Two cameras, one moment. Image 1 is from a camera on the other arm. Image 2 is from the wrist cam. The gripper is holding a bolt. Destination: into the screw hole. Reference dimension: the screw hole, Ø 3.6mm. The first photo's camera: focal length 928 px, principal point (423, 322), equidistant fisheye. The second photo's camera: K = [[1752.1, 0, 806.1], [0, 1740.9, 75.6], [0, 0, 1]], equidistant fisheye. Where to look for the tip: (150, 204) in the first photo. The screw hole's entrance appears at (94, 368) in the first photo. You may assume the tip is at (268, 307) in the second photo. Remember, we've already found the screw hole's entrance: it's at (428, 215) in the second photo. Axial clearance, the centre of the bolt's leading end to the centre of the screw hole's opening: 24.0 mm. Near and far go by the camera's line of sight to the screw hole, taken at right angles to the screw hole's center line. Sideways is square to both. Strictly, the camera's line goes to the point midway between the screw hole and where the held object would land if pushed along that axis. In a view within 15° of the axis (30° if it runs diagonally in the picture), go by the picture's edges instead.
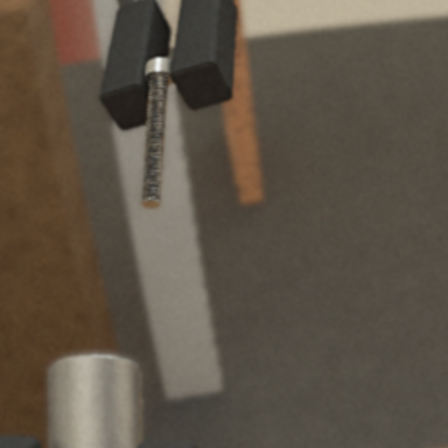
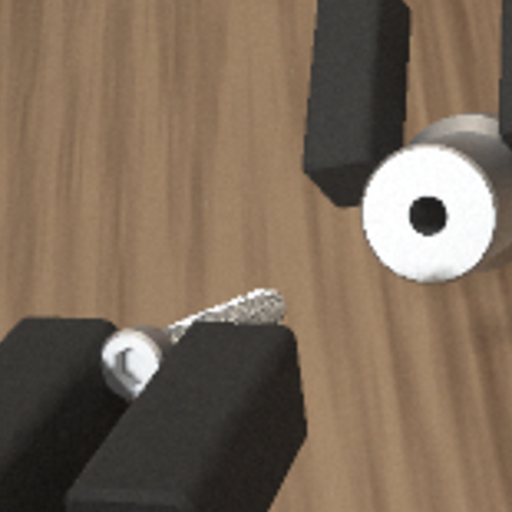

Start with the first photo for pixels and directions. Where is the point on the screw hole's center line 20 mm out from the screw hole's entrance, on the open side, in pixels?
(94, 229)
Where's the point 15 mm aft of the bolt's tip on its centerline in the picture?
(156, 113)
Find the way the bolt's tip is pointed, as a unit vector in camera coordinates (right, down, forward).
[0.06, 0.95, -0.31]
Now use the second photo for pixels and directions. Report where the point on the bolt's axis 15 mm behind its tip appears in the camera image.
(186, 343)
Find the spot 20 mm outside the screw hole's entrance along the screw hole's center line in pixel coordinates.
(367, 246)
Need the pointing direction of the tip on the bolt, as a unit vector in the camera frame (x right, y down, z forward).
[0.08, -0.04, 1.00]
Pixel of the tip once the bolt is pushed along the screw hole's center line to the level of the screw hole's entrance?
(355, 261)
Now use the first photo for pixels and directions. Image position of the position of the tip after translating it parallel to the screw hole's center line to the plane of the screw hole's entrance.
(153, 368)
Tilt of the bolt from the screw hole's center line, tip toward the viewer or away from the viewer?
Away
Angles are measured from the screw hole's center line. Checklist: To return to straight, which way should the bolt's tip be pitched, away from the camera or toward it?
The tip should be pitched 2° toward the camera.
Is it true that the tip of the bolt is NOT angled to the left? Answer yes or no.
no
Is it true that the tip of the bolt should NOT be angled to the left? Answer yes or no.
yes
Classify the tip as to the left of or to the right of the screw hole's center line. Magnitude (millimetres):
7.9 mm right
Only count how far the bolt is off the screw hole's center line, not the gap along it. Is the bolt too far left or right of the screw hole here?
right
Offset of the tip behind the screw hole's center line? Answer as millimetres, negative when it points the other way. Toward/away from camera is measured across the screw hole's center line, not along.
0.5
